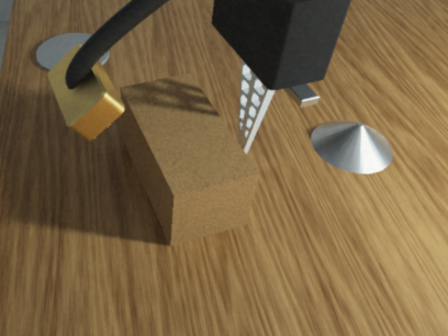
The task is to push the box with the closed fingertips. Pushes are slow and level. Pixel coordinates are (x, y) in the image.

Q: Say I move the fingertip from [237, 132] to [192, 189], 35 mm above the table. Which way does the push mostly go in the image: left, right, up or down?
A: down

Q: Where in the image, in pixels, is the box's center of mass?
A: [181, 153]

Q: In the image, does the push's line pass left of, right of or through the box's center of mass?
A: Right of it

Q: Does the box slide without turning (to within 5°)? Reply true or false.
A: false
